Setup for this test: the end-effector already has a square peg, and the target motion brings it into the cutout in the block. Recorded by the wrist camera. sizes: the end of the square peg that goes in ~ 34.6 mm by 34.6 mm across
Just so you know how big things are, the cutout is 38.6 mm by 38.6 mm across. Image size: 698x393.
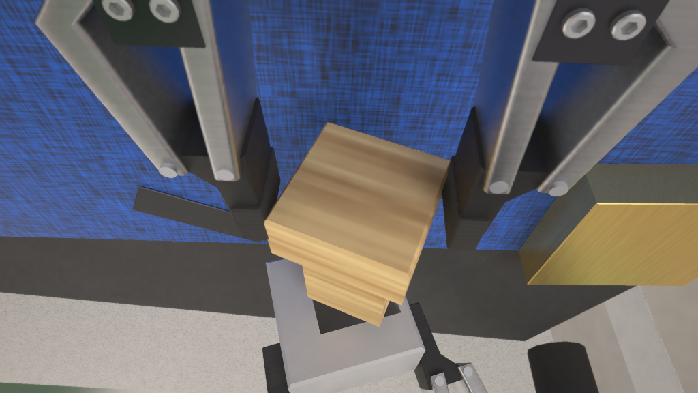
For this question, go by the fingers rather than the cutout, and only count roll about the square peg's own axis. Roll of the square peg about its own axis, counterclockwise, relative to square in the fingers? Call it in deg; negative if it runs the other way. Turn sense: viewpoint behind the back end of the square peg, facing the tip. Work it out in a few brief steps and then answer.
Across its tip, its midline runs from (326, 267) to (390, 292)
Square in the fingers, that would run from (323, 277) to (392, 281)
So it's rolled about 20° clockwise
Final answer: -20
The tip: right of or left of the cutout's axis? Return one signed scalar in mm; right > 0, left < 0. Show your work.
Tip at (357, 279), cutout at (350, 285)
Gap along the axis ≈ 7.6 mm
Pushed straight in, it lands at (357, 286)
Its miss has a component of 7.2 px right
Scale that way ≈ 2.07 px/mm
Offset = 7.2 / 2.07 = 3.5 mm
Final answer: 3.5
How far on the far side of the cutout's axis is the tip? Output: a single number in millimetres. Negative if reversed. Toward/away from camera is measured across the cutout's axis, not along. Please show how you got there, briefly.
Tip at (357, 279), cutout at (350, 285)
Gap along the axis ≈ 7.6 mm
Pushed straight in, it lands at (357, 286)
Its miss has a component of 0.8 px towards the camera
Scale that way ≈ 1.94 px/mm
Offset = 0.8 / 1.94 = 0.4 mm
Final answer: -0.4
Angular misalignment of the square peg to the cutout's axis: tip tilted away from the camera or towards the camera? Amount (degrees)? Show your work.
If it were straight, the square peg would be seen about 24° from end-on
It's seen about 24° from end-on
Its back end leans 24 - 24 = 0°
Final answer: 0 deg
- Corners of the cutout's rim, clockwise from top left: (303, 260), (376, 242), (401, 312), (320, 334)
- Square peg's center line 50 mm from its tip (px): (360, 223)
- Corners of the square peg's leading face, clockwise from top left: (340, 240), (401, 263), (377, 324), (311, 297)
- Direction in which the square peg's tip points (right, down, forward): [-0.01, 0.58, 0.81]
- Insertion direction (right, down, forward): [-0.01, 0.58, 0.81]
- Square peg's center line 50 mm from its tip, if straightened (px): (360, 223)
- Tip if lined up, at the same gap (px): (350, 278)
